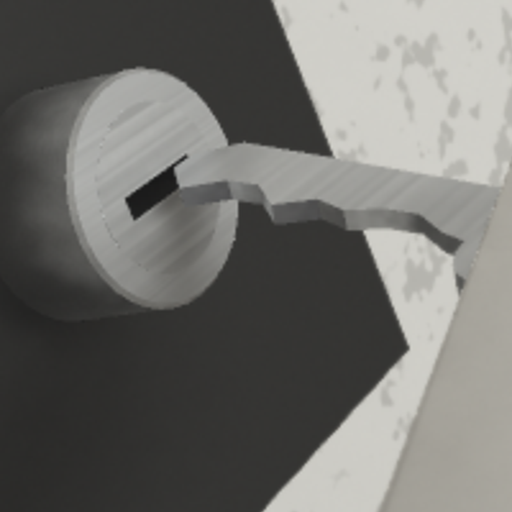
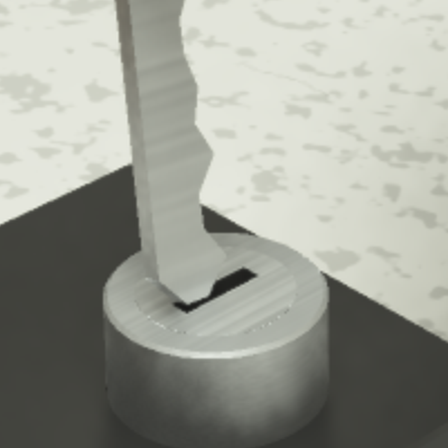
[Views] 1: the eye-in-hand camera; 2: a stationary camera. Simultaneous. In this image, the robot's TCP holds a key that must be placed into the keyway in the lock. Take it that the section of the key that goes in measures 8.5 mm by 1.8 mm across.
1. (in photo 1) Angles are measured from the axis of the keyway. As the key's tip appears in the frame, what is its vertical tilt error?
Tip tilted up

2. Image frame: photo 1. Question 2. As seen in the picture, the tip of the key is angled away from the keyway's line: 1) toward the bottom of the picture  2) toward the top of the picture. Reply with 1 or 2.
2

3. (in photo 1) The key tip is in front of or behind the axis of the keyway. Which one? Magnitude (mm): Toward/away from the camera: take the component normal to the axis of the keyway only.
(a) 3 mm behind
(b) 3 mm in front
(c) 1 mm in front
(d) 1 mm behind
a

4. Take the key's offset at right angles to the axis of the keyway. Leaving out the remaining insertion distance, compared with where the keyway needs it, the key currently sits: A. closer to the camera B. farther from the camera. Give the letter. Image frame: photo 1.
B

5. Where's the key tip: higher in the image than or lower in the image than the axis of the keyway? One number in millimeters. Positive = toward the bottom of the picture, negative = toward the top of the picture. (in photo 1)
-1

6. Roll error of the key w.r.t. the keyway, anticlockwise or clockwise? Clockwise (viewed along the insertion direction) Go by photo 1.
anticlockwise

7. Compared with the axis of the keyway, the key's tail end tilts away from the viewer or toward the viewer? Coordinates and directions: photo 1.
toward
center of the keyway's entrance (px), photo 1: [160, 186]
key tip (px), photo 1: [186, 170]
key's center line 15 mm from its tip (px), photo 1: [327, 196]
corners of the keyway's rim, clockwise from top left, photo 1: [123, 198], [186, 153], [195, 175], [133, 221]
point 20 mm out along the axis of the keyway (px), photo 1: [355, 151]
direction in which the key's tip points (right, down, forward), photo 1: [-0.87, -0.11, 0.47]
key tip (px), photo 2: [190, 298]
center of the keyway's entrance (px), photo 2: [215, 290]
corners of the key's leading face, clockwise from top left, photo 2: [173, 300], [194, 292], [208, 295], [187, 304]
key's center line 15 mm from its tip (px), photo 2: [173, 134]
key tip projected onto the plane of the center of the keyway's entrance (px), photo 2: [190, 303]
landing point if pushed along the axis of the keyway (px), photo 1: [181, 171]

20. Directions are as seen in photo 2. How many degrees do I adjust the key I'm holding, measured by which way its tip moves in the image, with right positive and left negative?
-4.1°

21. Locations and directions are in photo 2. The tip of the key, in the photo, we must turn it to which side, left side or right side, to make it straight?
left
